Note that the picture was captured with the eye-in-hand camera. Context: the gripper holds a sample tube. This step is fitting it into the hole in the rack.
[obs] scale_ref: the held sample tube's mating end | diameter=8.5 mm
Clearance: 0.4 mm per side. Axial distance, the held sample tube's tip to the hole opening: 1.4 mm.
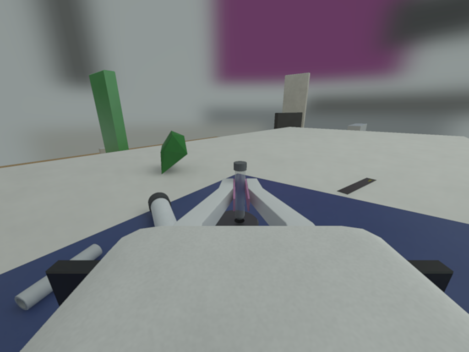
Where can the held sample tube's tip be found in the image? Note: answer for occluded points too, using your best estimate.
(239, 219)
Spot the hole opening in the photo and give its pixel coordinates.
(239, 220)
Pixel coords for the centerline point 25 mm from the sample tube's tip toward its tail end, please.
(239, 193)
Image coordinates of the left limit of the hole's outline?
(234, 220)
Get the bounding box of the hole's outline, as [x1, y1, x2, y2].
[234, 217, 244, 223]
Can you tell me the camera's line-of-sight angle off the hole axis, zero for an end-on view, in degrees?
59°
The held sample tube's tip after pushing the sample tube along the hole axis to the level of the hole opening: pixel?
(239, 220)
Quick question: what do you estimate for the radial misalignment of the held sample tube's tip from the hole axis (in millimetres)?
0.1 mm
